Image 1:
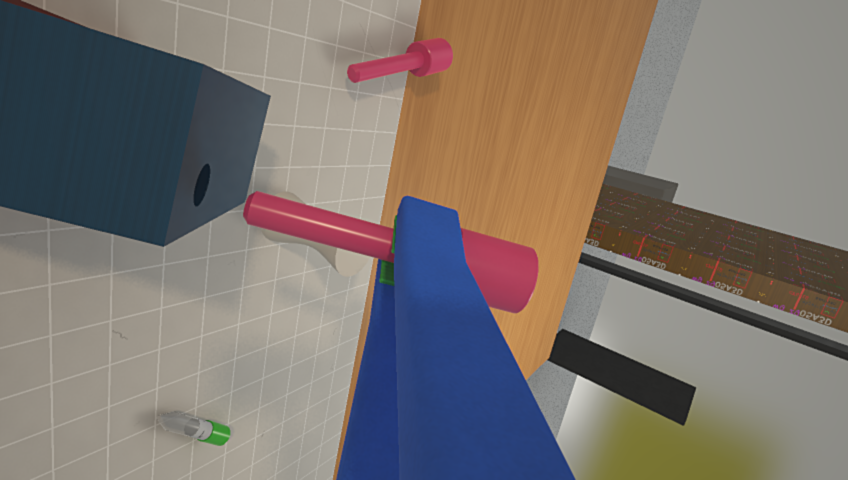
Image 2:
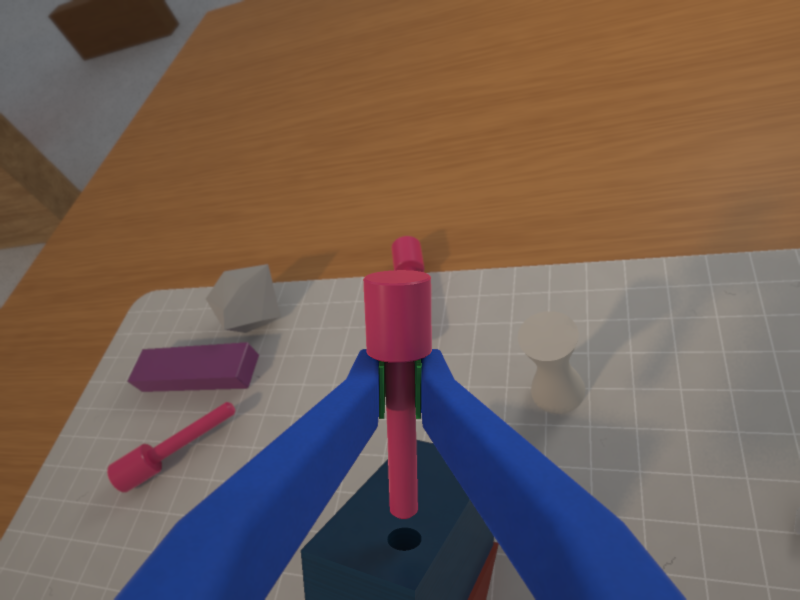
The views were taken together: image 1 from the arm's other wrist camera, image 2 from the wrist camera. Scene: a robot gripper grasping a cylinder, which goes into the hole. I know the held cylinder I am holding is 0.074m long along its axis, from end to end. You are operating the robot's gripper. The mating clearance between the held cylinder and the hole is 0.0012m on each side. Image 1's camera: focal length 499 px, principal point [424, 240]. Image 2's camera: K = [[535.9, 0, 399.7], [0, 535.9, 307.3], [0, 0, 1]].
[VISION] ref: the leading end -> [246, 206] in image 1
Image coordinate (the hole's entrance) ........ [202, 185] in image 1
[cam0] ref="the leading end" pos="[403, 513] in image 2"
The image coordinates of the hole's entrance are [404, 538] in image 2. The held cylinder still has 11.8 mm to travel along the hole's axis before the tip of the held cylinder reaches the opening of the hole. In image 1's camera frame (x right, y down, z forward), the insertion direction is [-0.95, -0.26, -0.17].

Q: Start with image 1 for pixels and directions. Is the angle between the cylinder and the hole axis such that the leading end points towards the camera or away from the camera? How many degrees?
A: 0°
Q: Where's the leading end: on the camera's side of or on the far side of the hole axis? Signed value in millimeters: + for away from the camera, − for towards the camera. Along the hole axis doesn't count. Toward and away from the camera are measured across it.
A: -2.6
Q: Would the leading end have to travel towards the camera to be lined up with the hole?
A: No
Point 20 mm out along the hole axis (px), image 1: [283, 207]
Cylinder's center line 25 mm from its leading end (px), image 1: [346, 233]
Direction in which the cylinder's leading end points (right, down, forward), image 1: [-0.95, -0.26, -0.17]
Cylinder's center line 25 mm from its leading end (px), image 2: [401, 439]
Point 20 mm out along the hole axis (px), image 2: [402, 483]
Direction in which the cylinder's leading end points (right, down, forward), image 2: [0.03, 0.97, 0.26]
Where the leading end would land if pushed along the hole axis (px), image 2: [404, 546]
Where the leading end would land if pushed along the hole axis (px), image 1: [196, 192]
